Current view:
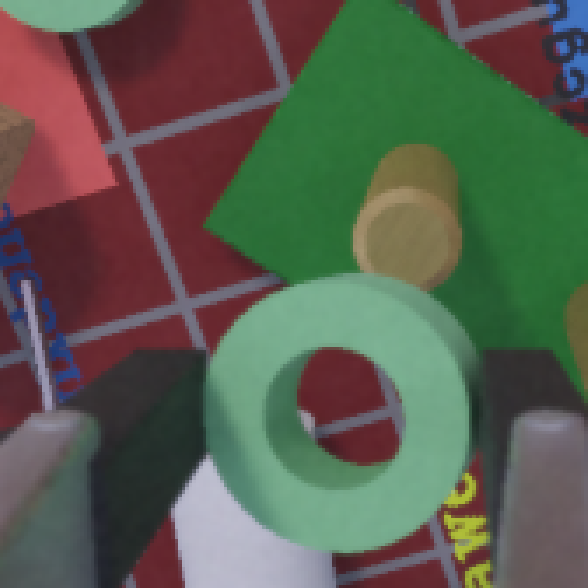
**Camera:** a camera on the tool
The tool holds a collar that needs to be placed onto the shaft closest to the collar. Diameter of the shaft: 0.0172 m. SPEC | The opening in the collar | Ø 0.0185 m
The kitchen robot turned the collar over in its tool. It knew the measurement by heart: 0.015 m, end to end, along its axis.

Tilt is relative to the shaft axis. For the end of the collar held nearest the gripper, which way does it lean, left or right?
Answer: left
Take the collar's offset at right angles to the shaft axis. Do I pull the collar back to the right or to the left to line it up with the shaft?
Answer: right
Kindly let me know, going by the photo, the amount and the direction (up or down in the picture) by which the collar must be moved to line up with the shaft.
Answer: Up, 15.2 mm
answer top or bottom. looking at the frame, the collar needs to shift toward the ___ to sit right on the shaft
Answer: top
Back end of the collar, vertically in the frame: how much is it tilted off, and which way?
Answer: 8.8°, up
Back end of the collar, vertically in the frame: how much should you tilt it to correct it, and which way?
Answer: 8.8°, down
